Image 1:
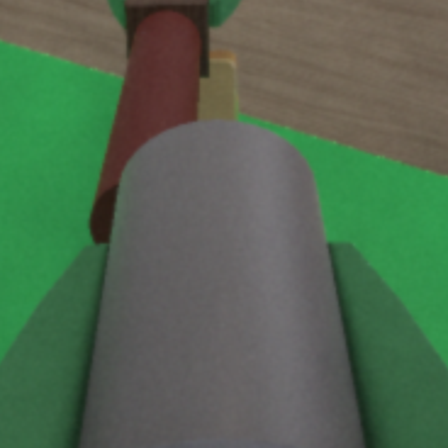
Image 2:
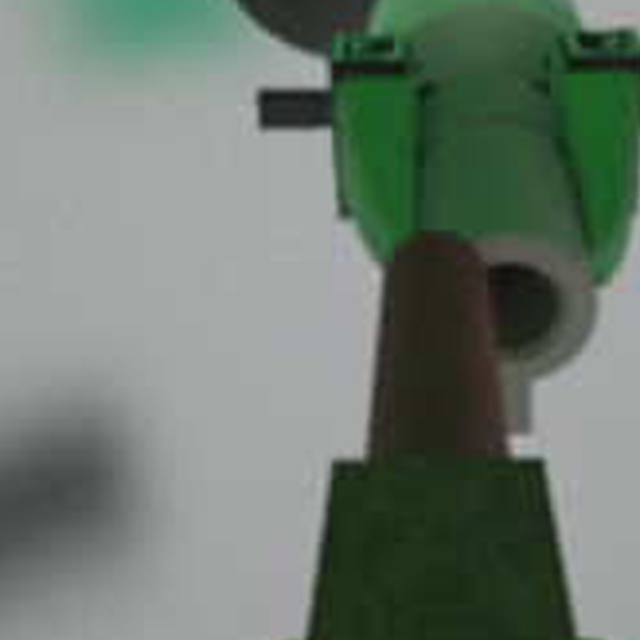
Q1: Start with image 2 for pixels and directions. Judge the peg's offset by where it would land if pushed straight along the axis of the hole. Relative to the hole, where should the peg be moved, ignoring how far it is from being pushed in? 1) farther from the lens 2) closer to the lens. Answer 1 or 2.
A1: 1
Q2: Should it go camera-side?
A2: No.
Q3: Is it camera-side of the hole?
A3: Yes.
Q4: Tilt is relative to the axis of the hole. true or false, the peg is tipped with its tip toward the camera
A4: false
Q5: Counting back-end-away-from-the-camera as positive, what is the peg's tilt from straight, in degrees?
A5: -10 degrees
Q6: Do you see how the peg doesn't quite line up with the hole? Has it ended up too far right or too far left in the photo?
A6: It's ended up too far left.
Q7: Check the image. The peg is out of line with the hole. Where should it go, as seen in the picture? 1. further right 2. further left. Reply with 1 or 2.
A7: 1
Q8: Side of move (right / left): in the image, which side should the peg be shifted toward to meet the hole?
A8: Right
